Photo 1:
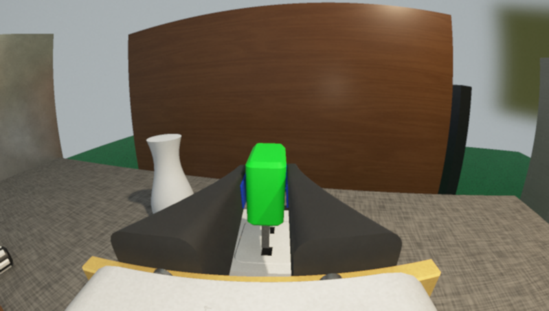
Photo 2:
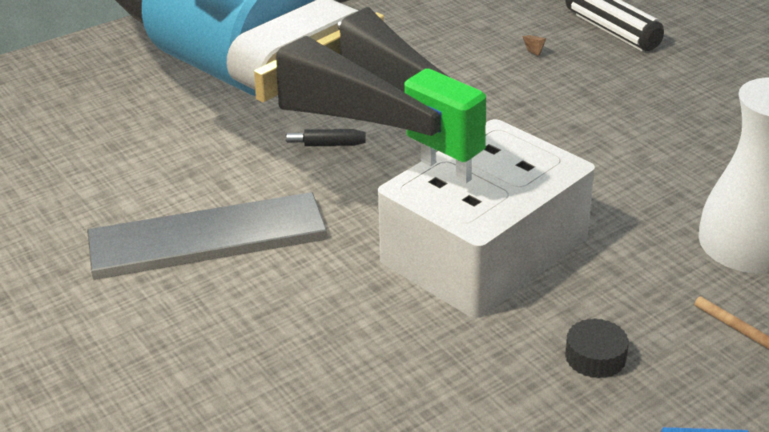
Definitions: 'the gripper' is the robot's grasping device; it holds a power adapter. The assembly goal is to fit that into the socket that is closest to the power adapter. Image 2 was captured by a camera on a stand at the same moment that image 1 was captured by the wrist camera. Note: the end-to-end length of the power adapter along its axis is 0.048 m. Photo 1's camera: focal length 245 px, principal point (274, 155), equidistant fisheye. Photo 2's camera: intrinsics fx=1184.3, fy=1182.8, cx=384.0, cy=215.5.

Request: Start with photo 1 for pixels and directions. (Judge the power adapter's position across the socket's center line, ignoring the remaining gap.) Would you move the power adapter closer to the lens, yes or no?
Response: No
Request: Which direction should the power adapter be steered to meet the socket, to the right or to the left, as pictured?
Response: It should be steered to the right.
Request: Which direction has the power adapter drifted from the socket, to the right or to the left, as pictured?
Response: It has drifted to the left.
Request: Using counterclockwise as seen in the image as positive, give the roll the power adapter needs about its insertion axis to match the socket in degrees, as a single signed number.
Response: -2.0
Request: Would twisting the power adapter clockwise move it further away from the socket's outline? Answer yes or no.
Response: No
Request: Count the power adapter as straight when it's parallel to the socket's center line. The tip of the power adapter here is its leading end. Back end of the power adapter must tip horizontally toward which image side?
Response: Left
